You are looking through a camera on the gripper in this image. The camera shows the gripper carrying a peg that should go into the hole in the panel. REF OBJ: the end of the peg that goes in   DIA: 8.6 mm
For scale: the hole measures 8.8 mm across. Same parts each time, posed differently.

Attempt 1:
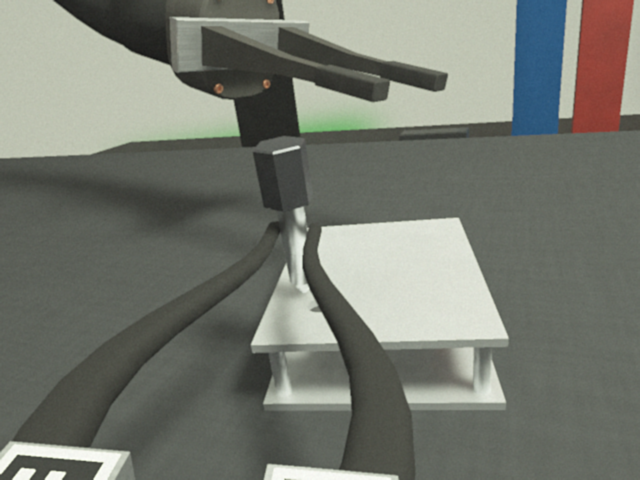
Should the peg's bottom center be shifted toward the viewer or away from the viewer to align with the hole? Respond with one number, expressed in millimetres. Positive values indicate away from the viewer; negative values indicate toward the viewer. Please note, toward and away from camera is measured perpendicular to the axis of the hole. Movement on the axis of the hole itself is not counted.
-9

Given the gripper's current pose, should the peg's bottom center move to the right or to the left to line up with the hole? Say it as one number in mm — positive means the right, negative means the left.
5

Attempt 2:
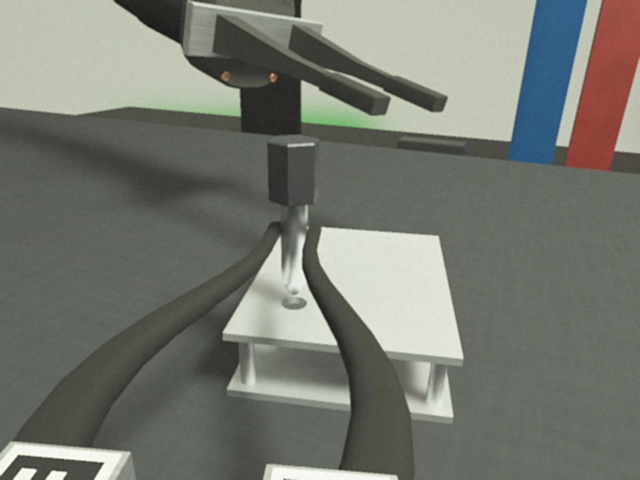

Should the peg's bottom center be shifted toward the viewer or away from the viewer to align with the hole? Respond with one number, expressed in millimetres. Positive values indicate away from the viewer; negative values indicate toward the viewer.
0

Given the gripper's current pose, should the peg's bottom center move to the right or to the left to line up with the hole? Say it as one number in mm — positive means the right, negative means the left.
0

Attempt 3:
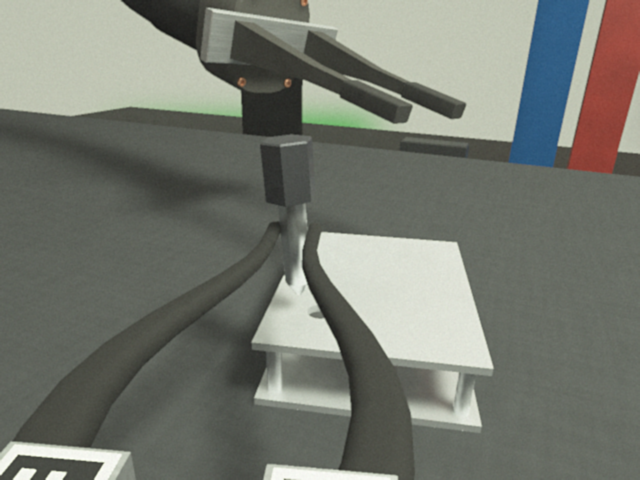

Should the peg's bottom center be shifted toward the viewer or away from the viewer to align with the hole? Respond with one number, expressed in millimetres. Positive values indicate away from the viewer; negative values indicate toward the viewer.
-1

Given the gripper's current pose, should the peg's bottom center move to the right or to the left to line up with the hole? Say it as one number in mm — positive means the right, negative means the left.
7

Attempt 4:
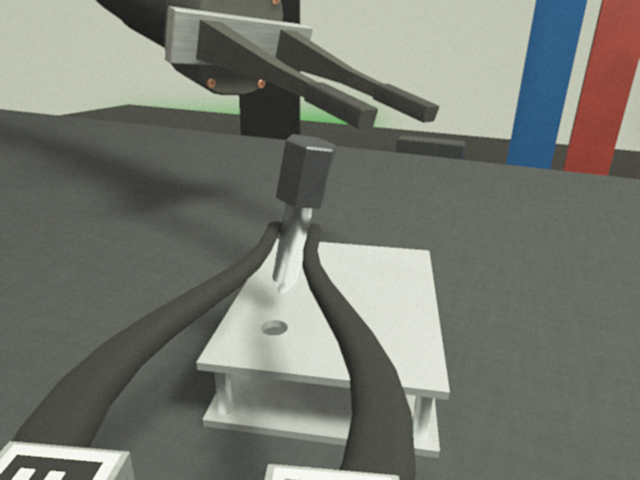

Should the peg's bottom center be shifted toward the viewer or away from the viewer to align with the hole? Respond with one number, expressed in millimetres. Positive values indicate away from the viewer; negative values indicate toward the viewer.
-10

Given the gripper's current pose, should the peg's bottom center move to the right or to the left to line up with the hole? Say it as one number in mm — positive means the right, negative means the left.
-3

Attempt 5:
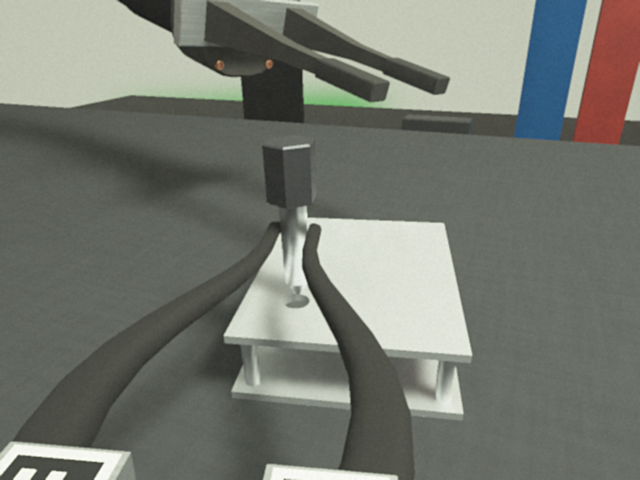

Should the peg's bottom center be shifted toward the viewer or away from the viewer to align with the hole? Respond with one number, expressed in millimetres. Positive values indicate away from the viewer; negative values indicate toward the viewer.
-4

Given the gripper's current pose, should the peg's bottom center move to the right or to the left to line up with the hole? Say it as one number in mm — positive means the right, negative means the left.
0

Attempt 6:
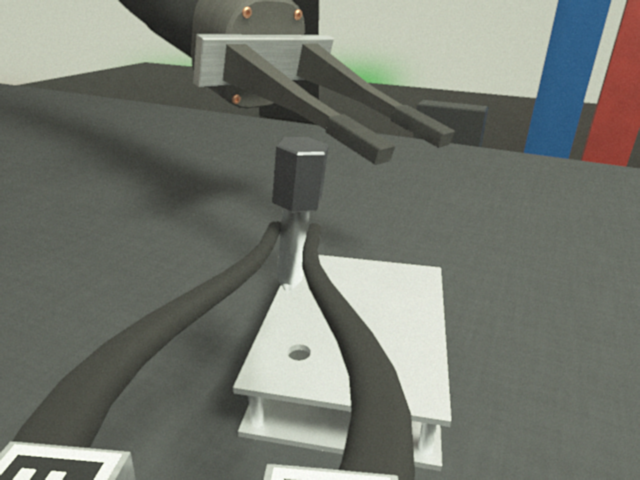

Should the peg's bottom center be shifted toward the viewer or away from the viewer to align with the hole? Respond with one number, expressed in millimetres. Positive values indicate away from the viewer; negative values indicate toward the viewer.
-1

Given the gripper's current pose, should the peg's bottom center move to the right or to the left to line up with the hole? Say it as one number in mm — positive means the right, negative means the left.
3

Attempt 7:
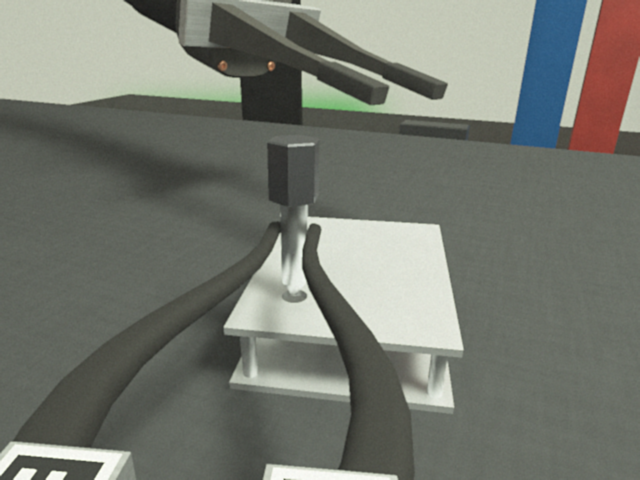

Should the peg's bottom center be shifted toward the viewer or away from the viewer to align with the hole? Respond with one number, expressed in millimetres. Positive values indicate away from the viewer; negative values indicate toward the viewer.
1

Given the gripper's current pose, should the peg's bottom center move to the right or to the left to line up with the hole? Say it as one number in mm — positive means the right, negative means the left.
0
